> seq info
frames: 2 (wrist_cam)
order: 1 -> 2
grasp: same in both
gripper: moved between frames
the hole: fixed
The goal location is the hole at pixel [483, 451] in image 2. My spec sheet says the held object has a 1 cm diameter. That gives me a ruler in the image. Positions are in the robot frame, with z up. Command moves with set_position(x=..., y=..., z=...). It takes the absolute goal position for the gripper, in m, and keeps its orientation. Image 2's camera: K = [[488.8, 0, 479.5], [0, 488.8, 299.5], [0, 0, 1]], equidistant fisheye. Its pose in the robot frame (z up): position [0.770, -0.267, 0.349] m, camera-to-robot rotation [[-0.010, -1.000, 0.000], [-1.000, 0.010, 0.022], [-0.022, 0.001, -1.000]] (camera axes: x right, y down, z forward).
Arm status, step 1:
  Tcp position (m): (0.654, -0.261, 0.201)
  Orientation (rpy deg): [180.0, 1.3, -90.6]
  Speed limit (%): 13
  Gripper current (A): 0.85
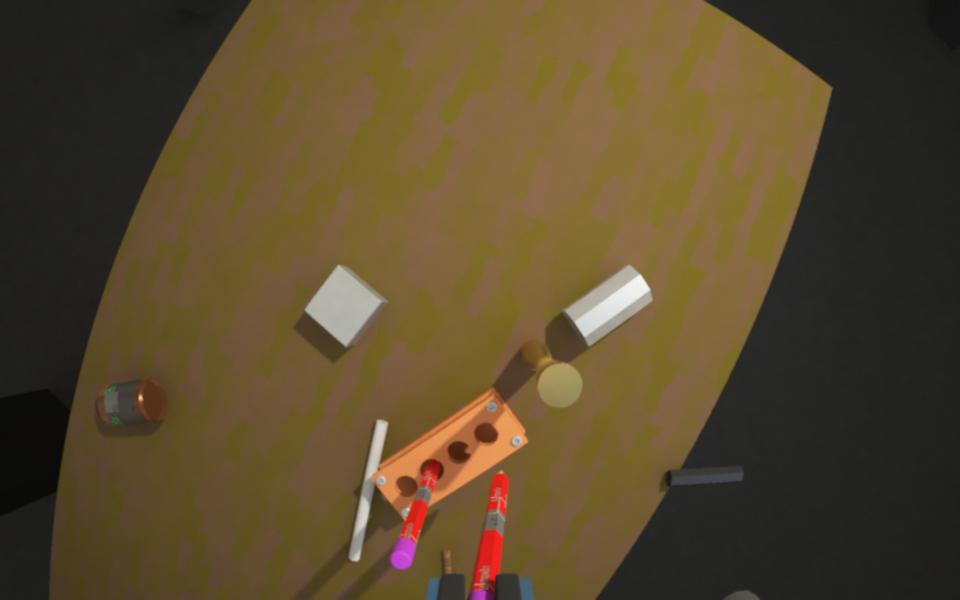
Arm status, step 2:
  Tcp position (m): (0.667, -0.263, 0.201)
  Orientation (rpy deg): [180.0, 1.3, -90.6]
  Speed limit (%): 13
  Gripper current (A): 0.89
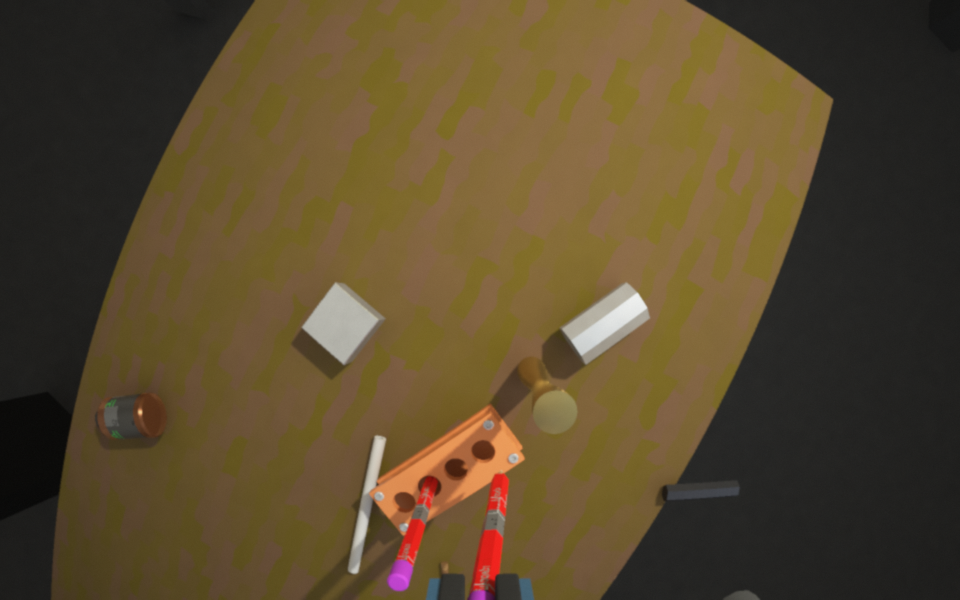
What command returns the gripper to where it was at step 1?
set_position(x=0.654, y=-0.261, z=0.201)

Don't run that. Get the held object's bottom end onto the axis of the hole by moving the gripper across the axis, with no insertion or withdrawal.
set_position(x=0.667, y=-0.252, z=0.201)
